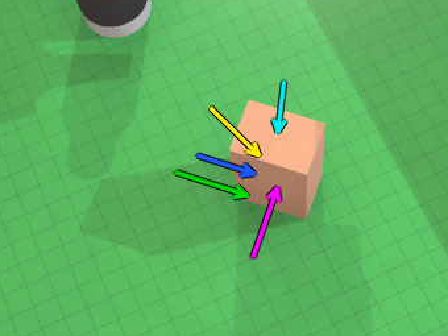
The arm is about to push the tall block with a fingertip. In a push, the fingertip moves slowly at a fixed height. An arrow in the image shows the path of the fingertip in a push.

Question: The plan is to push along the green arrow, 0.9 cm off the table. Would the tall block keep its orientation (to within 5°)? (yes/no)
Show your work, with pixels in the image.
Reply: The push goes from [176, 172] to [246, 195].
In the image, it goes mostly right.
The center of mass is at [279, 162]. Projected to the push's height, it's at [280, 181].
The push's line passes below the center of mass.
Pushing right, below the center of mass, turns it counterclockwise.
Answer: no
